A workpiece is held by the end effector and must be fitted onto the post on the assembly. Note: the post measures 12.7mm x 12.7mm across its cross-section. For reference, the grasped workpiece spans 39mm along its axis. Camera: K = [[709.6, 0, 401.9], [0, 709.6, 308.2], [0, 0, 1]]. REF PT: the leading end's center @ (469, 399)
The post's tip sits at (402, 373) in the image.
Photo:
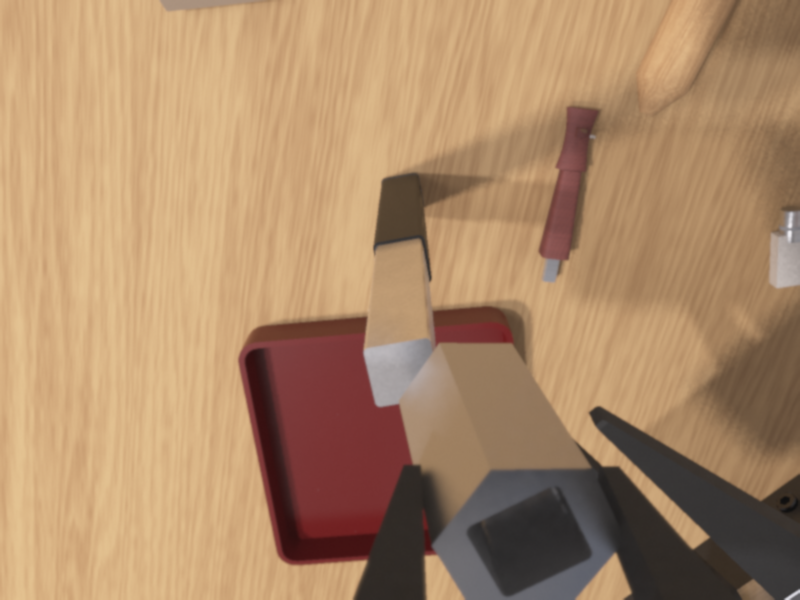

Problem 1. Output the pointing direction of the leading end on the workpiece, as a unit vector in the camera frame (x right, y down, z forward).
[-0.11, -0.35, 0.93]
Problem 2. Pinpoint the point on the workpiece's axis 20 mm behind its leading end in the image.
(496, 462)
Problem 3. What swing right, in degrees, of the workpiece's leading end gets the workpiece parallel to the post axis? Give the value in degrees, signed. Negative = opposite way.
+7
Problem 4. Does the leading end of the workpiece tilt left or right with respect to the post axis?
left
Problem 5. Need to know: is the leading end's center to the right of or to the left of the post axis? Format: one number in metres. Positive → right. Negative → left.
+0.0118
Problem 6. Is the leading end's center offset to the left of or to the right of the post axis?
right
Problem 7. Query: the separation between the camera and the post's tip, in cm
13.5 cm
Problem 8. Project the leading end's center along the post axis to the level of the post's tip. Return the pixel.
(465, 375)
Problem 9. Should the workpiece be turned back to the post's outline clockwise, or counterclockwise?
clockwise
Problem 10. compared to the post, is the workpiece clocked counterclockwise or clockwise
counterclockwise
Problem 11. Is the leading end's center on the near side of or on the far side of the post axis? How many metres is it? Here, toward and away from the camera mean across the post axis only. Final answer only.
0.0017 m to the far side
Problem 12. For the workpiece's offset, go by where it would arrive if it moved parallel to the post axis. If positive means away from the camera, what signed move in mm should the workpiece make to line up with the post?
-1.7 mm
